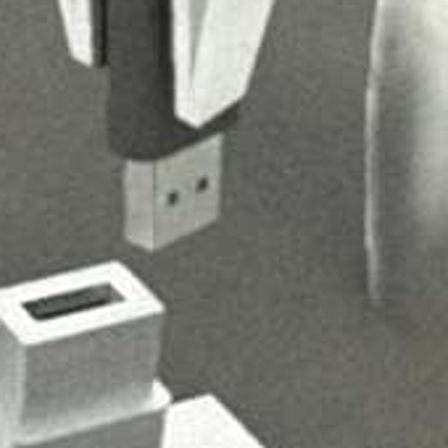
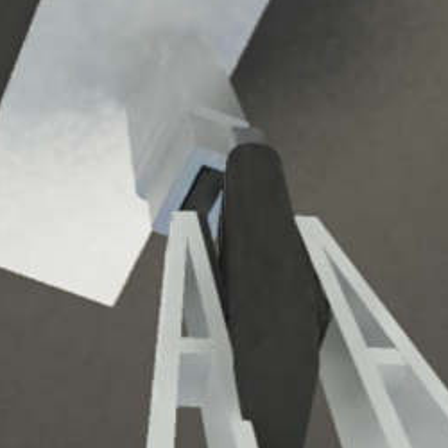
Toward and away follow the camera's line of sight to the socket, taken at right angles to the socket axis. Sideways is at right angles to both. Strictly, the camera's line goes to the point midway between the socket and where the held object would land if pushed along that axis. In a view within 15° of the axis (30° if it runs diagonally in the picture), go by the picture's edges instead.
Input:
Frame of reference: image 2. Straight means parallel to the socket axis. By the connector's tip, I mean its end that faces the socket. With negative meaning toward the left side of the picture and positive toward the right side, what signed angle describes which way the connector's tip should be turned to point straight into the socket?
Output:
-6°

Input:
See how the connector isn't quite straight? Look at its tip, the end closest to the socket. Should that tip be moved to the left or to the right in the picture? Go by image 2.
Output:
Left

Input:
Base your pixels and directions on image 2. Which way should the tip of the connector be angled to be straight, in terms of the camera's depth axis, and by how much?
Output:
Toward the camera, 4°

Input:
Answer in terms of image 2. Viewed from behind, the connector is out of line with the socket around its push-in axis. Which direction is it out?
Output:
Counterclockwise

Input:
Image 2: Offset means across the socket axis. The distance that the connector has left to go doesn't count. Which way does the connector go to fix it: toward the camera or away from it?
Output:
Away from the camera, 9.5 mm.

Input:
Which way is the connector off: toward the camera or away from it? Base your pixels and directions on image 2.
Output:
Toward the camera, 9.5 mm.

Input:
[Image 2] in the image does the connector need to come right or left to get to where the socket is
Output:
left

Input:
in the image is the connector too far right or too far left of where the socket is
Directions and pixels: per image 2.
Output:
too far right
